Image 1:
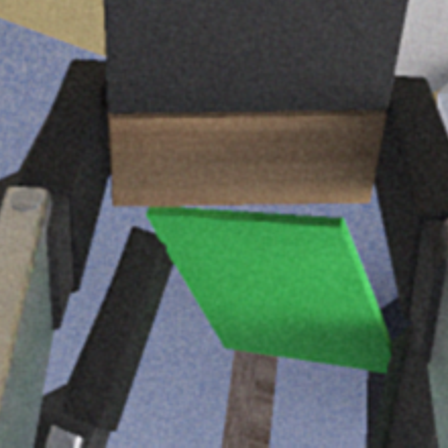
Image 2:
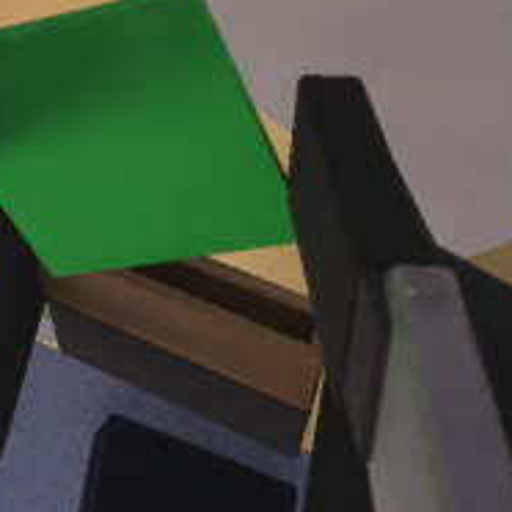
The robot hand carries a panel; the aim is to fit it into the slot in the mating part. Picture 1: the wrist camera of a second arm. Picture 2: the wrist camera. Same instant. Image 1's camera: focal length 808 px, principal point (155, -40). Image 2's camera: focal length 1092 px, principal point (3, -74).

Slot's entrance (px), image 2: (179, 274)
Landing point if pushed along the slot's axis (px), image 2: (177, 274)
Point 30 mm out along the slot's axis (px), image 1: (231, 283)
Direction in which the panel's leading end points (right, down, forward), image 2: [0.42, 0.72, 0.55]
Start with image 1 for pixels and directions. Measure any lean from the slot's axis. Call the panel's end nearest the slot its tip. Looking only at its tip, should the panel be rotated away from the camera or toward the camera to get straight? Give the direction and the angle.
Away from the camera, 6°
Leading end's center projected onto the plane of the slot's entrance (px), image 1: (240, 187)
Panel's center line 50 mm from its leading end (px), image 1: (302, 344)
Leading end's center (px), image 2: (177, 253)
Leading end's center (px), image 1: (238, 215)
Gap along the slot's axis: 8 mm
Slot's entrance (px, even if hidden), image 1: (238, 187)
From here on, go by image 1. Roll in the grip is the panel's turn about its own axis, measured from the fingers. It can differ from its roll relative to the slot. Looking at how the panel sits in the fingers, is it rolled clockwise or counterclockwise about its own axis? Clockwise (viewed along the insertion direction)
Clockwise
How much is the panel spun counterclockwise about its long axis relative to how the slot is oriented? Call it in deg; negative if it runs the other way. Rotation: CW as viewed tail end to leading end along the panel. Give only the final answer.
22
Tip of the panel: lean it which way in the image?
Right
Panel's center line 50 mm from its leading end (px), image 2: (56, 50)
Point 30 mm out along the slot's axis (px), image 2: (178, 192)
